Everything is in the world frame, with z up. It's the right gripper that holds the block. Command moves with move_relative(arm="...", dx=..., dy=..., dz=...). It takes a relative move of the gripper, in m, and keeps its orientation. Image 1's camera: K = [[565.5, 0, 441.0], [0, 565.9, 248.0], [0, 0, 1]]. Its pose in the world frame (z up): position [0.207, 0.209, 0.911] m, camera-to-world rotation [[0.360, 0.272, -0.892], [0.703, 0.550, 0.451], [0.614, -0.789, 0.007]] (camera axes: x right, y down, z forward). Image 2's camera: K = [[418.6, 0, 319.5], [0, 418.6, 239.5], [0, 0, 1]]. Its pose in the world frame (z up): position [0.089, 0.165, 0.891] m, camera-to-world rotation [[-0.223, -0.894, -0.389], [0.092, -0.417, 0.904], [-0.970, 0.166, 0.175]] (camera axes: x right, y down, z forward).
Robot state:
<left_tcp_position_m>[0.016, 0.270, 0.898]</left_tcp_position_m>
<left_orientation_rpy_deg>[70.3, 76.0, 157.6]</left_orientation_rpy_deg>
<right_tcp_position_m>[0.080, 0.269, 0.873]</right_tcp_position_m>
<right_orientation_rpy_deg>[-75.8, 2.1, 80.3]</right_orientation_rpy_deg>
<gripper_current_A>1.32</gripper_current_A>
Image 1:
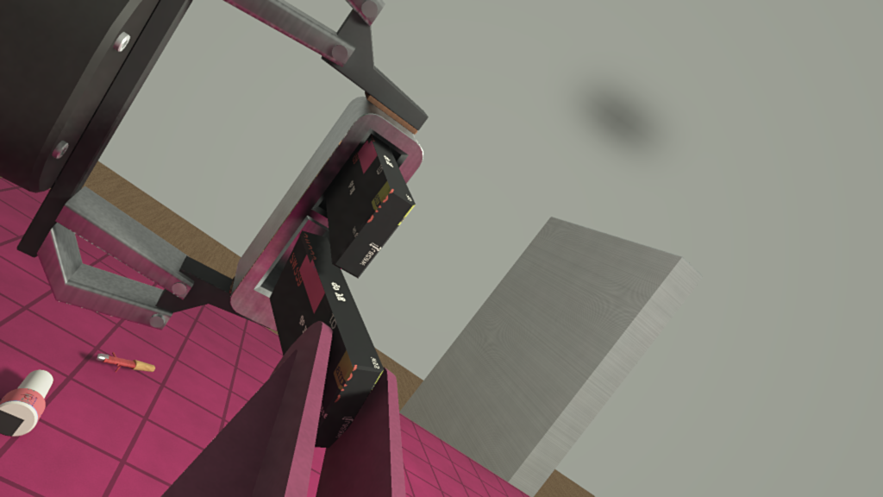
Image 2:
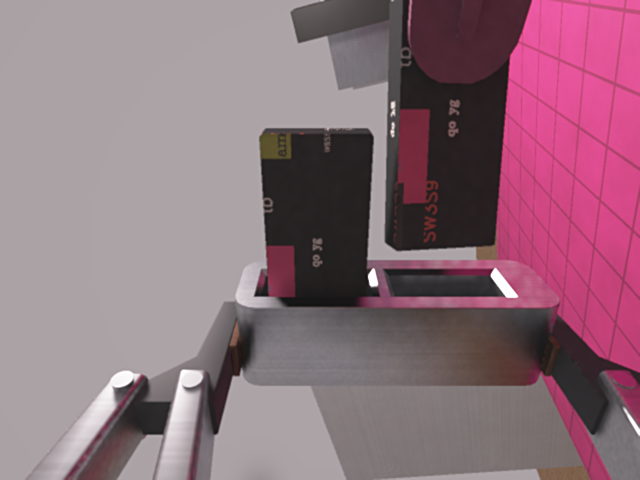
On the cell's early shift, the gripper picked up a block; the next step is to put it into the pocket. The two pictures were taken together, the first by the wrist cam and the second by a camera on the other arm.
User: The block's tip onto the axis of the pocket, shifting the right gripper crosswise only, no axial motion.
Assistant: move_relative(arm="right", dx=-0.001, dy=0.004, dz=-0.004)
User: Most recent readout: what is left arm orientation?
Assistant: [70.3, 76.0, 157.6]
